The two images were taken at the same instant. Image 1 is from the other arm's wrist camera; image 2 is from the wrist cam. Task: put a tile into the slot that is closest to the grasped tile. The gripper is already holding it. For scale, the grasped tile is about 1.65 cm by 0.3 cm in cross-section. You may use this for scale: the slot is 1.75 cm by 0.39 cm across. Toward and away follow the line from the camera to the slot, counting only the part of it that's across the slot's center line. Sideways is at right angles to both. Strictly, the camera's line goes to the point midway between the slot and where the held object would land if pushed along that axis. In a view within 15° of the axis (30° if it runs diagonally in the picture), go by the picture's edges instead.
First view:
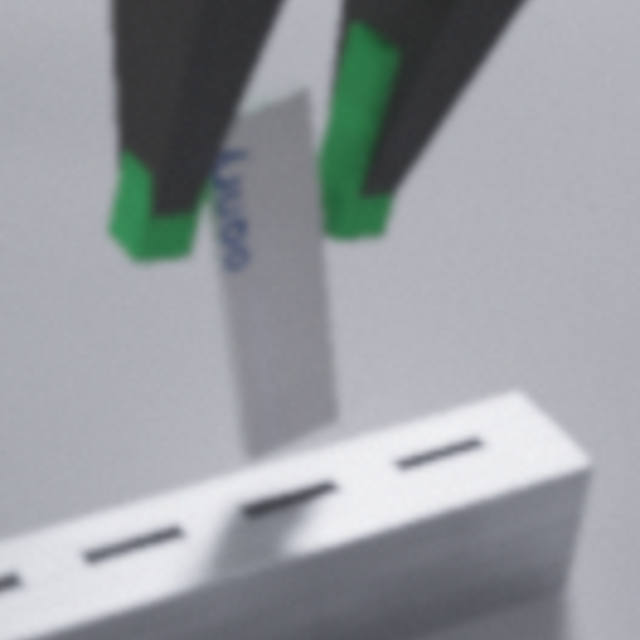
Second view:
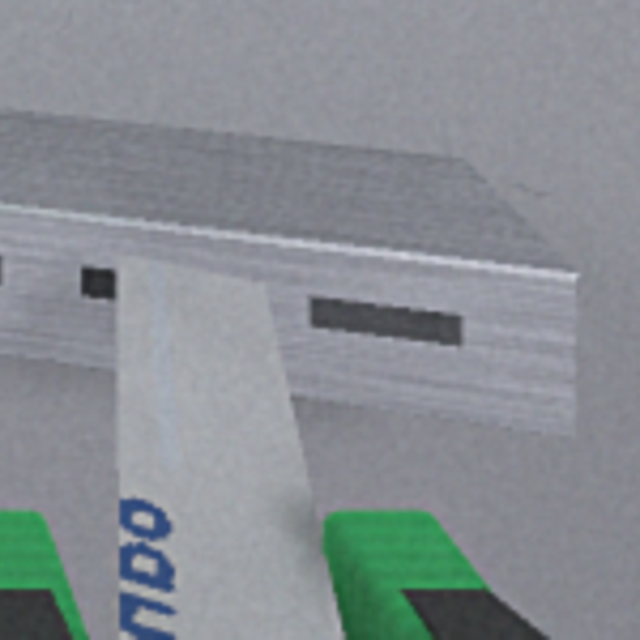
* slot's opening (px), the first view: (291, 497)
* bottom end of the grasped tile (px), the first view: (290, 437)
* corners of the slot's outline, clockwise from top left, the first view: (236, 504), (333, 475), (346, 491), (248, 520)
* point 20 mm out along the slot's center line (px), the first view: (301, 398)
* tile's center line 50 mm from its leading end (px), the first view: (262, 188)
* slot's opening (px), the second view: (151, 290)
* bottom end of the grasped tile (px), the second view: (189, 279)
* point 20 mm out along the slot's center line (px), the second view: (193, 405)
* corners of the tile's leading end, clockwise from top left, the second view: (116, 252), (264, 282), (264, 307), (116, 277)
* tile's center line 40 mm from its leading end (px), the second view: (219, 549)
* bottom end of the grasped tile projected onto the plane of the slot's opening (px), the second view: (175, 246)
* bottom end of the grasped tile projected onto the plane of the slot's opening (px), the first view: (287, 469)

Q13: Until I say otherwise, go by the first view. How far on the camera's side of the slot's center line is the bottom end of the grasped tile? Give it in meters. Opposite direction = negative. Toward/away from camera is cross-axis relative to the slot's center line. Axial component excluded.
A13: -0.0064

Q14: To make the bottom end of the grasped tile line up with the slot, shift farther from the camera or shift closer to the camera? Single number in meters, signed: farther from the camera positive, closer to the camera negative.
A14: -0.0064

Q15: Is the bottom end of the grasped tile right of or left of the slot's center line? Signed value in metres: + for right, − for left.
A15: -0.0011

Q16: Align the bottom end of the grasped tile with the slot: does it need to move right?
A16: yes

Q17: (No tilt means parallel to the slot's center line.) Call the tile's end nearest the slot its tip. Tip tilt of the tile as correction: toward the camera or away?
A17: As correction, the tip should be tilted 6° toward the camera.

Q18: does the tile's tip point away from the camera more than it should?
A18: yes

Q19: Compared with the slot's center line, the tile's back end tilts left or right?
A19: left

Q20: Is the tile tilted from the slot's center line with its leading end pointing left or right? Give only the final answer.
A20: right

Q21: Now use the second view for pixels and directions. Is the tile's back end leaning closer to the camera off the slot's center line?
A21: yes
